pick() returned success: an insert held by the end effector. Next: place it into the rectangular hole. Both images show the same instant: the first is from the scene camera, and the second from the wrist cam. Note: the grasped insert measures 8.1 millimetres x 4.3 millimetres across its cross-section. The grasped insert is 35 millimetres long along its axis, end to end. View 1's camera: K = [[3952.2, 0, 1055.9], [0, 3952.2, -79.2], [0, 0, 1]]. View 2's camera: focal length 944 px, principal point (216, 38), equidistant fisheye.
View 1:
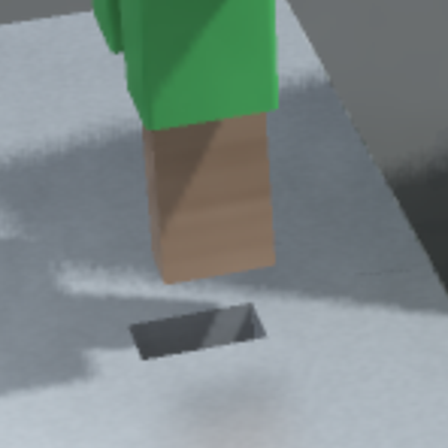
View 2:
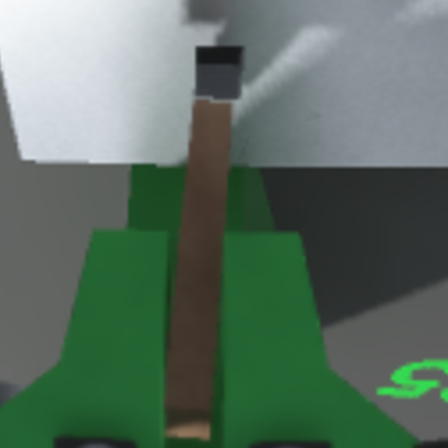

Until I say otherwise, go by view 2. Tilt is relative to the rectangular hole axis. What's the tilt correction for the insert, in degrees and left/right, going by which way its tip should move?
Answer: 4° left
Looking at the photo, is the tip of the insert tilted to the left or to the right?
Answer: To the right.
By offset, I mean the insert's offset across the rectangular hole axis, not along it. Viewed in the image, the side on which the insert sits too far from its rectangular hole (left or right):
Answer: Left
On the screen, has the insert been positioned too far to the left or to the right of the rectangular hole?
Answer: It has been positioned too far to the left.
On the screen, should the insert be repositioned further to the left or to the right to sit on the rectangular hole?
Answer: It should be repositioned further to the right.
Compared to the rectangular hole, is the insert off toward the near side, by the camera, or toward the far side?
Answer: Toward the far side, 1.5 mm.
